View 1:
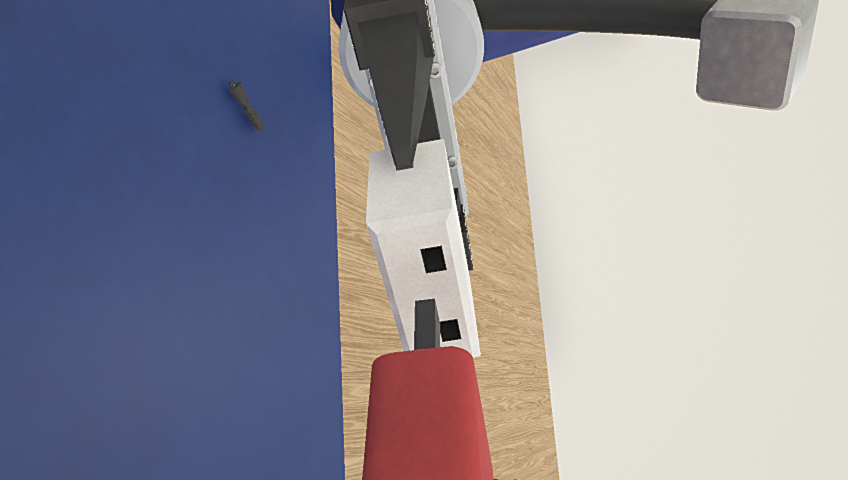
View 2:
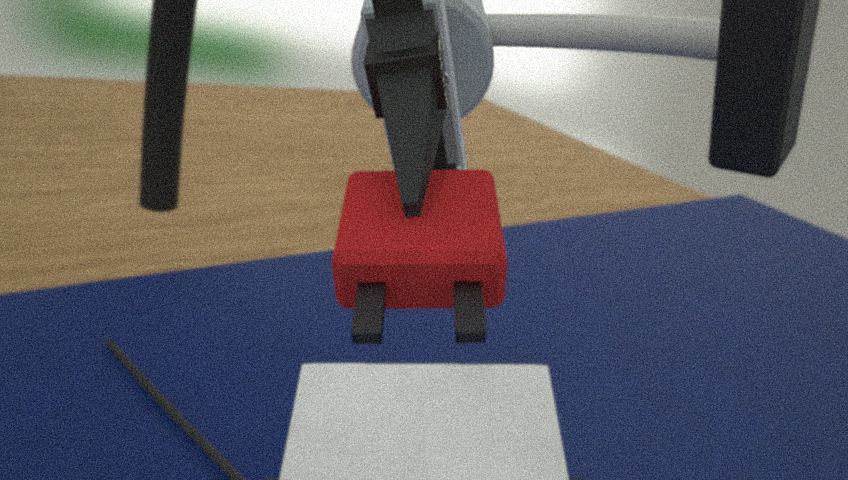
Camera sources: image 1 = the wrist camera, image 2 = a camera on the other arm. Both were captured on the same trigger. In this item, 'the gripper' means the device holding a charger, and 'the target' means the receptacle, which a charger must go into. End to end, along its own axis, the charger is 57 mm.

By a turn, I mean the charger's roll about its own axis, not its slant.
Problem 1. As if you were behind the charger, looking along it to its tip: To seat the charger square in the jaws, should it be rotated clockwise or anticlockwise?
Clockwise
